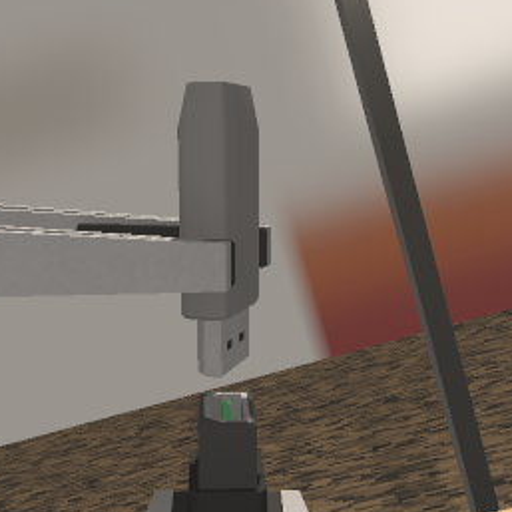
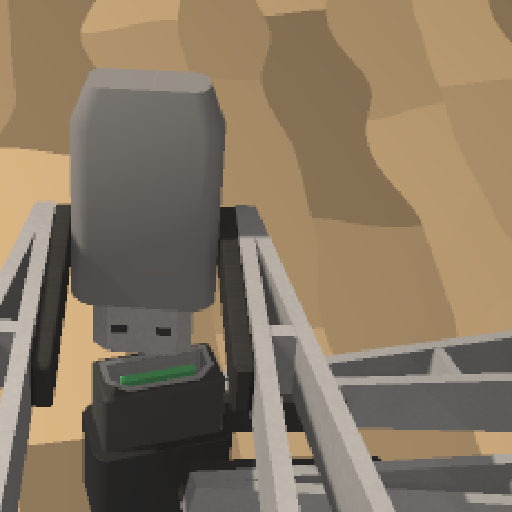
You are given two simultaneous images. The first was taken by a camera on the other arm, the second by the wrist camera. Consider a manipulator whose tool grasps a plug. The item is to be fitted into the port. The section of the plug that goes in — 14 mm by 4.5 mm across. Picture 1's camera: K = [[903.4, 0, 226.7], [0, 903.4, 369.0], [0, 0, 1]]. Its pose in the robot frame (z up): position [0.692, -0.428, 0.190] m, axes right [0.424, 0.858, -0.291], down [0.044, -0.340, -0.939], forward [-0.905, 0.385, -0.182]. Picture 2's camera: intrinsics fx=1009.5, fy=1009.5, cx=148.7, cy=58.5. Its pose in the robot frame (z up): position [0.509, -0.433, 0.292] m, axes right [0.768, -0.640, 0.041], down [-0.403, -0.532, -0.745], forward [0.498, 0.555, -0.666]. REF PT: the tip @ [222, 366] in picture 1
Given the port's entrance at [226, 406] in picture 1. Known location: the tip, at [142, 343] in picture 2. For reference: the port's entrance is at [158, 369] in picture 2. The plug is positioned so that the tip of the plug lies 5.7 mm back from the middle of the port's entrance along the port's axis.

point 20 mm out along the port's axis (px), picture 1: [225, 277]
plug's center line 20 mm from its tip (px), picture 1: [221, 237]
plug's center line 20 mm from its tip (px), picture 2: [145, 226]
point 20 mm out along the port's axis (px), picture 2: [161, 256]
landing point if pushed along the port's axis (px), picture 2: [141, 374]
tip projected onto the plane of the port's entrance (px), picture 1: [222, 401]
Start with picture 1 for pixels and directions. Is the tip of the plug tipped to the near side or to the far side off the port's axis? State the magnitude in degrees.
0.2 degrees to the far side
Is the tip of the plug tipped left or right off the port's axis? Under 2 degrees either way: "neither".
neither
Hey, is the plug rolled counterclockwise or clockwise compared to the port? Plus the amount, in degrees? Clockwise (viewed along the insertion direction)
19.0 degrees clockwise
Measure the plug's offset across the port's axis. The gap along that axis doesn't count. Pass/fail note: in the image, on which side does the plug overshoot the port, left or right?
Left
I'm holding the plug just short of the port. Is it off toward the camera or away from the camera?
It's off away from the camera.
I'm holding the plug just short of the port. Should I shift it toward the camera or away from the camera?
I should shift it toward the camera.
